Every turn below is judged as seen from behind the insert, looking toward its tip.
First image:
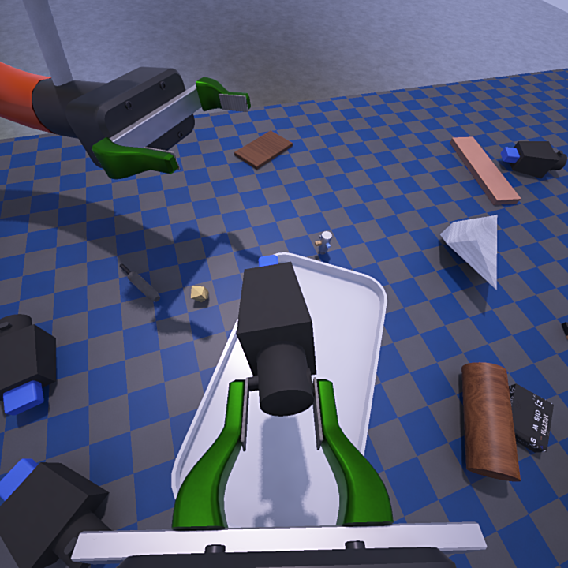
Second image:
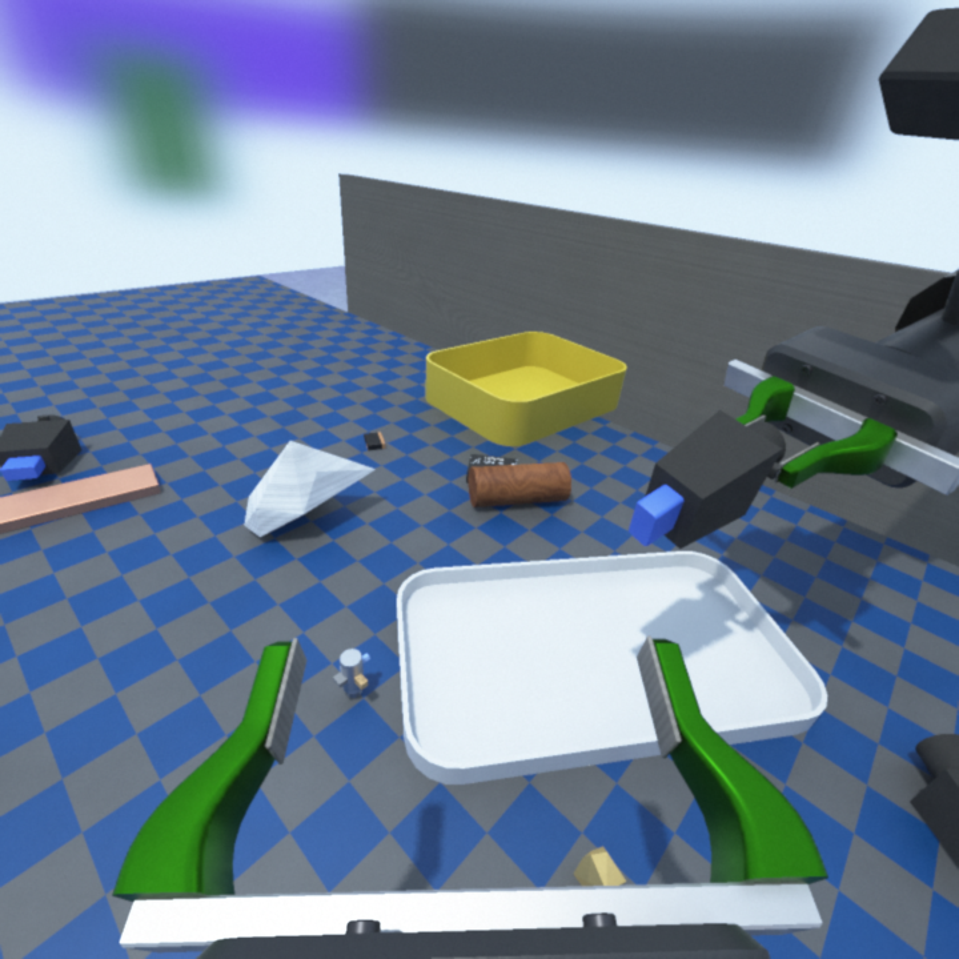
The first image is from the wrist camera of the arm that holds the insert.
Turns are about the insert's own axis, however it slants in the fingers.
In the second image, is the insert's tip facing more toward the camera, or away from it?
toward

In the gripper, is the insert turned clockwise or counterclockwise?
counterclockwise

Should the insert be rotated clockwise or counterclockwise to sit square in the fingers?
clockwise
